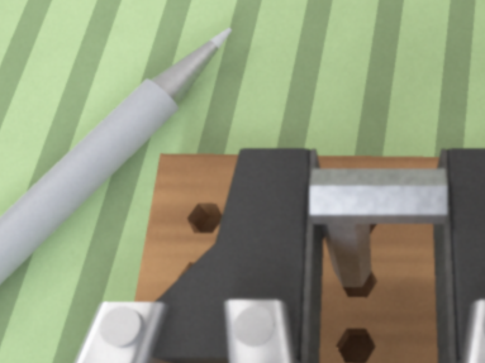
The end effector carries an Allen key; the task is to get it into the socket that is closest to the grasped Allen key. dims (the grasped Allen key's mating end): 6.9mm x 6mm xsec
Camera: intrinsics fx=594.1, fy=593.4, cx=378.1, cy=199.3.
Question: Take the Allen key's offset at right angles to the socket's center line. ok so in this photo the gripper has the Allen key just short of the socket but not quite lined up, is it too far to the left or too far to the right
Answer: too far to the left

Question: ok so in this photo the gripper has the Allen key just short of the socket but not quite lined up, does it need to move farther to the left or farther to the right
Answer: farther to the right

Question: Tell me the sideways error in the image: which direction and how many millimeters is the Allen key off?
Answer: Left, 0.6 mm
